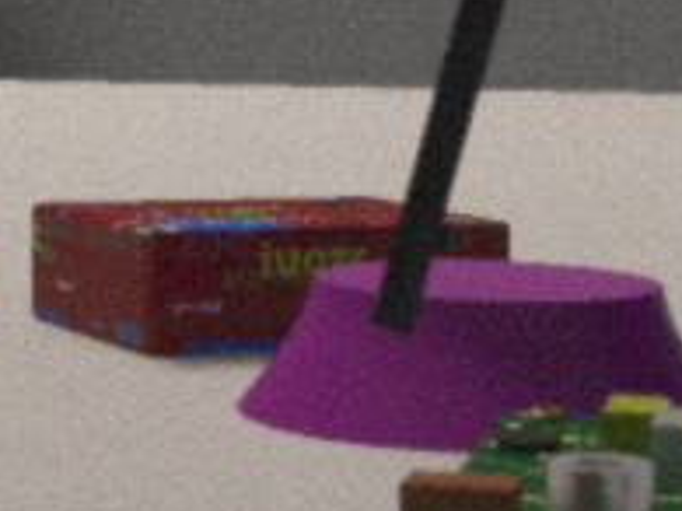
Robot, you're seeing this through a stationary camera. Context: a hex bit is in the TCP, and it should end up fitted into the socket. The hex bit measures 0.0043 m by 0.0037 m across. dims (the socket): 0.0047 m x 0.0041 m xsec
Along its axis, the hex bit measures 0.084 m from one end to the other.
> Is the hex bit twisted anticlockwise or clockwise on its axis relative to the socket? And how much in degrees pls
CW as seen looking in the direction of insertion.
Can't tell exactly from this view: somewhere between 30 degrees clockwise and 3 degrees anticlockwise. I'd look again from closer, or from another side.

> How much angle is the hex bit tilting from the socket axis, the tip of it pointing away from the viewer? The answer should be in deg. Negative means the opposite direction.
-5

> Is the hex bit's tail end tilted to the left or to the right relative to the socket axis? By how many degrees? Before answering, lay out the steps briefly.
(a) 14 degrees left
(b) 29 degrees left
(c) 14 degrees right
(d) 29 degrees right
Tip at (389, 329)
20 mm back along its center line: (453, 102)
If it were straight, that would be at (395, 93)
The difference has a component of 57.8 px to the right
At about 11.86 px/mm, that's 57.8 / 11.86 = 4.9 mm
Its tail end leans asin(4.9 / 20) = 14° that way, so its tip points to the left
Final answer: c
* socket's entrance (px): (600, 462)
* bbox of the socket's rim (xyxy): [574, 457, 626, 466]
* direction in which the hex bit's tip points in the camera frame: [-0.28, 0.96, 0.10]
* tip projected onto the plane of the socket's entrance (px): (386, 447)
